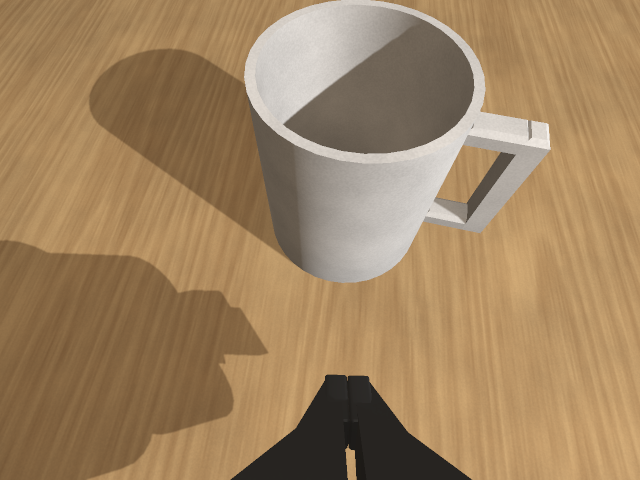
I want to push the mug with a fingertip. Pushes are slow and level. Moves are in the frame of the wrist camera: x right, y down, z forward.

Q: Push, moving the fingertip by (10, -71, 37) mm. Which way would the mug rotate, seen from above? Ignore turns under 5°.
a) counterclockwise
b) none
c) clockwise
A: b

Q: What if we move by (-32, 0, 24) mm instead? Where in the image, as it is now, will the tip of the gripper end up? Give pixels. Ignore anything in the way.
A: (259, 363)

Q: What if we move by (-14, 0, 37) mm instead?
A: (306, 353)
